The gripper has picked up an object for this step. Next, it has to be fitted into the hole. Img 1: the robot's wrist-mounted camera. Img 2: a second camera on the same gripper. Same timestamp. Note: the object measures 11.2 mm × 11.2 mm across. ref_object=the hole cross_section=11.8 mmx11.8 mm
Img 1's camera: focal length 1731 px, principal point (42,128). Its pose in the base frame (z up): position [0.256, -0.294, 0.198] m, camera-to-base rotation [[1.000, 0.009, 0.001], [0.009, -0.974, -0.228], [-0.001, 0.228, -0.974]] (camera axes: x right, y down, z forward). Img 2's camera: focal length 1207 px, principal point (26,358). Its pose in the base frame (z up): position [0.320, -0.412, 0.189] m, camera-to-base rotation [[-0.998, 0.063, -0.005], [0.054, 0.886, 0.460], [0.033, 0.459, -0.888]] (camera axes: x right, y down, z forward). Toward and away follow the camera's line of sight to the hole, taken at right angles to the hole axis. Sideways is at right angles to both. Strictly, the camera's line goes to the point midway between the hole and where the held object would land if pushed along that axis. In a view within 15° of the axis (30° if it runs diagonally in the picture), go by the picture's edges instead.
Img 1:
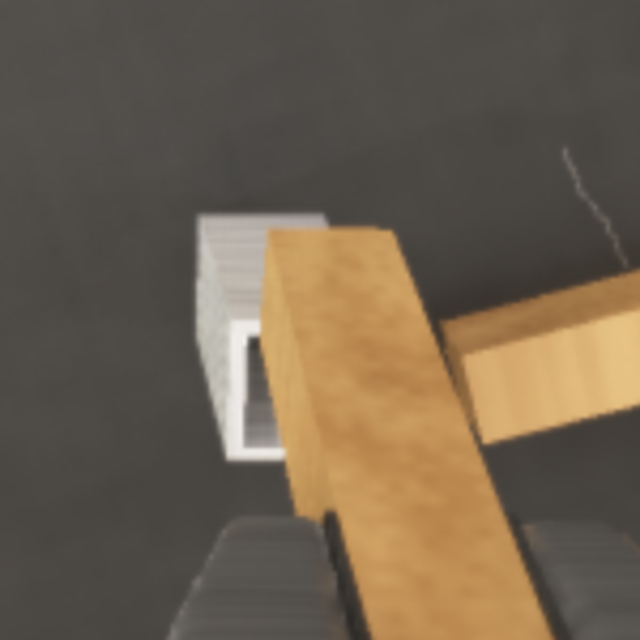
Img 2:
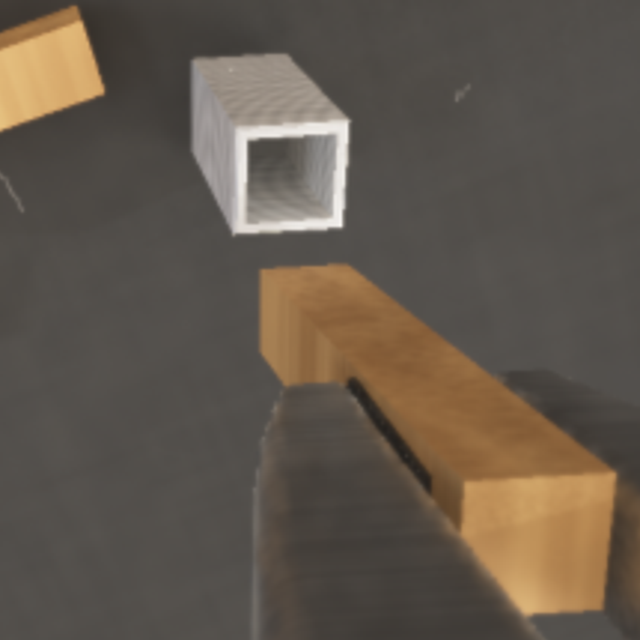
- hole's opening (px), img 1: (304,391)
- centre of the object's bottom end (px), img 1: (324,283)
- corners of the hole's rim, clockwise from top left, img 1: (246,334), (367,335), (361,447), (242,446)
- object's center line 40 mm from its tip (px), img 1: (405,556)
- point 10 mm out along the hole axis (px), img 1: (320,432)
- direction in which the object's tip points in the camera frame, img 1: [0.01, -0.40, 0.92]
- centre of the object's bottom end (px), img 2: (303,308)
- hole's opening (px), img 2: (290,179)
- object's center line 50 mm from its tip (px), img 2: (438,448)
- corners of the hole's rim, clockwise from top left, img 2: (247,138), (338,133), (332,218), (245,224)
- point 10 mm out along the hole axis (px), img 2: (308,205)
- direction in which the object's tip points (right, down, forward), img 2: [-0.03, -0.29, 0.96]
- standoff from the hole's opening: 9.5 mm
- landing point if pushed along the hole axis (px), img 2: (287,279)
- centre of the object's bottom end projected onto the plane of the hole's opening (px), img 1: (308,252)

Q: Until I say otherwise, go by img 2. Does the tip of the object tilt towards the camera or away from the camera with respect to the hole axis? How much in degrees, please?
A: away, 9 deg

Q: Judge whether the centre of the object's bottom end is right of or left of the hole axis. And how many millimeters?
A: left, 7.3 mm

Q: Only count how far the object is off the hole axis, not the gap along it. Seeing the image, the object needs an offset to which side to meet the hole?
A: The right

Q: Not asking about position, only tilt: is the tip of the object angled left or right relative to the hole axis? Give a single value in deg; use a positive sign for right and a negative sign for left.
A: -6

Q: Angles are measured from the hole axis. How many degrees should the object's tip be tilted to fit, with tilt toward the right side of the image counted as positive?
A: 6°

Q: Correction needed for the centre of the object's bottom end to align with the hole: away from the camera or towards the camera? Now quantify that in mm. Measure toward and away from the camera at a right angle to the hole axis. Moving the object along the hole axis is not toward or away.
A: towards, 12.4 mm

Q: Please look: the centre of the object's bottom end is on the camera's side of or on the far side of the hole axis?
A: far side
